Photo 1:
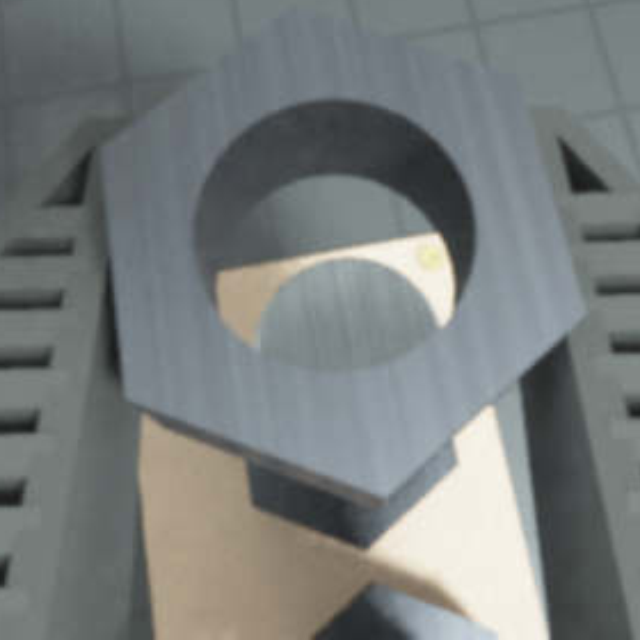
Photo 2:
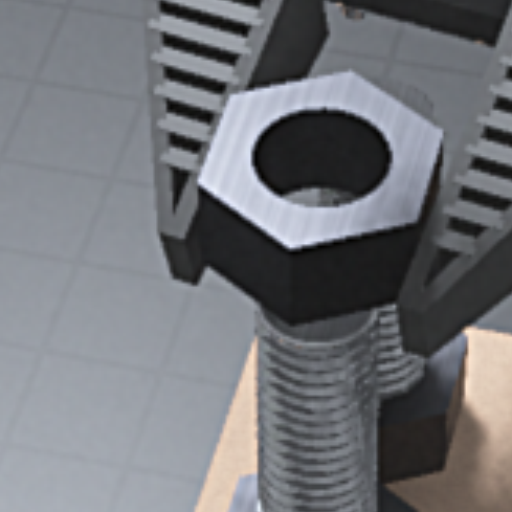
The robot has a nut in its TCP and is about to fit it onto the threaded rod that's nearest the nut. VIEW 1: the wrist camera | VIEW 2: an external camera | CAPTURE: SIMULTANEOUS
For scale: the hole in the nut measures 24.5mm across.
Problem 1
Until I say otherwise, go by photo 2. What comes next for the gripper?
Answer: Shift the nut 1 mm left and 3 mm farther from the camera. Then guide it straight on.
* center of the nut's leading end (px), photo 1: [334, 286]
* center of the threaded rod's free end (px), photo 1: [350, 347]
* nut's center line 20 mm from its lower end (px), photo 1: [334, 229]
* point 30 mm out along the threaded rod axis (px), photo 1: [354, 286]
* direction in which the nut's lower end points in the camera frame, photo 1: [0.01, 0.40, 0.92]
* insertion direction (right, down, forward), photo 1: [0.01, 0.40, 0.92]
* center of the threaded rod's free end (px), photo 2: [317, 298]
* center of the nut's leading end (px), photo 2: [321, 237]
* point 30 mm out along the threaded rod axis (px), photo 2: [318, 184]
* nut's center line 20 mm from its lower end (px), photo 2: [321, 158]
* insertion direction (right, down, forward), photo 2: [0.01, 0.64, 0.76]
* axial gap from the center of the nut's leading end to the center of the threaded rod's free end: 20 mm
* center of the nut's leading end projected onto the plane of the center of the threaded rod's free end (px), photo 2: [320, 311]
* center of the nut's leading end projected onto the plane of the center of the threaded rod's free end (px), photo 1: [334, 325]
